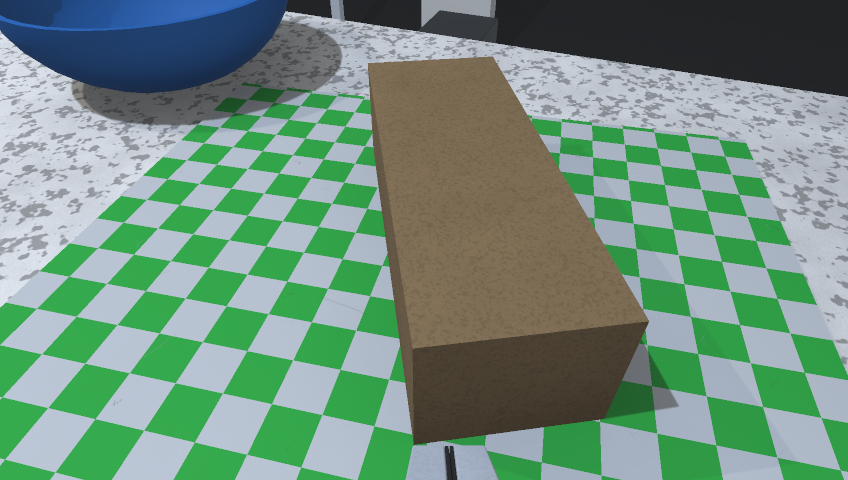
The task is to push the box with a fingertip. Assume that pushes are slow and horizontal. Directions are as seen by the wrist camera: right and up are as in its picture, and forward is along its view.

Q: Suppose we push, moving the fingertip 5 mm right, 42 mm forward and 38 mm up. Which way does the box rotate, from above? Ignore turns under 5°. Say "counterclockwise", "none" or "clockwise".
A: none
